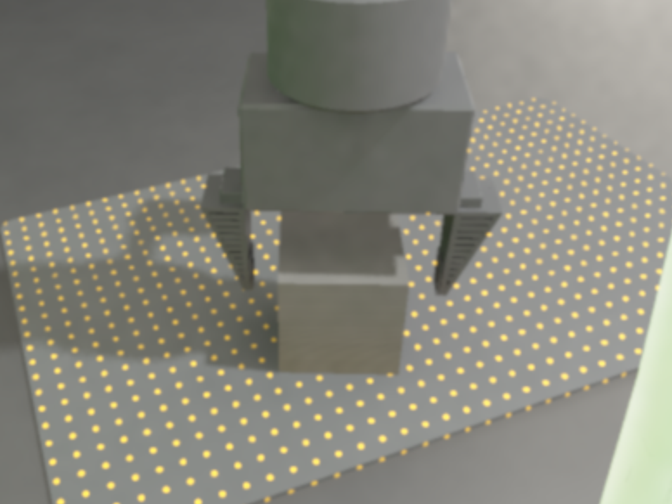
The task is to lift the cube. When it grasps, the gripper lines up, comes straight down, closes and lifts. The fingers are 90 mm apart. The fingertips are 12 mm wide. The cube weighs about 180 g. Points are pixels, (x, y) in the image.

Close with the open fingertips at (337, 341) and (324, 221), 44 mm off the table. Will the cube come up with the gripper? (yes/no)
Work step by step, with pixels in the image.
Way in: clear.
The fingers overlap it by 15 mm from their tips.
Width at the pads: 58 mm
Once gripped, the pads press on it head-on.
Weight: about 180 g
Center of mass: (338, 290), 5 mm horizontally from the middle of where it's gripped
The pads can hold that.
Answer: yes
